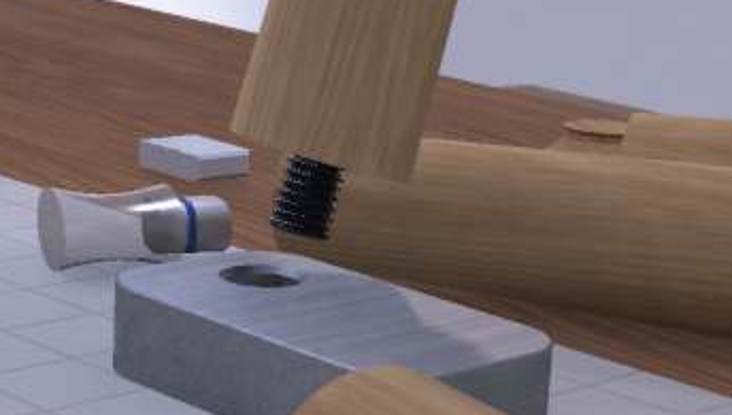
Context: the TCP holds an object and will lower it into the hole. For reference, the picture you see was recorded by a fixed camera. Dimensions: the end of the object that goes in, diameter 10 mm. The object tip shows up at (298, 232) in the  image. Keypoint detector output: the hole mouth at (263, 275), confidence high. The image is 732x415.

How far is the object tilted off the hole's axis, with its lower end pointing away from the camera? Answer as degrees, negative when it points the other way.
-7
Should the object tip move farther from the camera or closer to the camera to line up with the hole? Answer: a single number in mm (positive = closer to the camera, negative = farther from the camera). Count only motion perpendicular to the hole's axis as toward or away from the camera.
6.0
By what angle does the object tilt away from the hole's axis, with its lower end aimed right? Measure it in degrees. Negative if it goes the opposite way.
-13
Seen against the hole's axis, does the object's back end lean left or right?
right
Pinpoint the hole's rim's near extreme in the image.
(262, 285)
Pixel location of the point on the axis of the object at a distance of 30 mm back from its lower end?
(352, 41)
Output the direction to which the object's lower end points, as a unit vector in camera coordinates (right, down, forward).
[-0.28, 0.95, 0.15]
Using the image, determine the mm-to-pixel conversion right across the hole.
6.6
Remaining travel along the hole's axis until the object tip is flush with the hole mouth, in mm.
5.6 mm
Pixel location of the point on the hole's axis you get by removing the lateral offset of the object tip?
(264, 239)
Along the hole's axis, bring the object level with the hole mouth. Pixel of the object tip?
(296, 267)
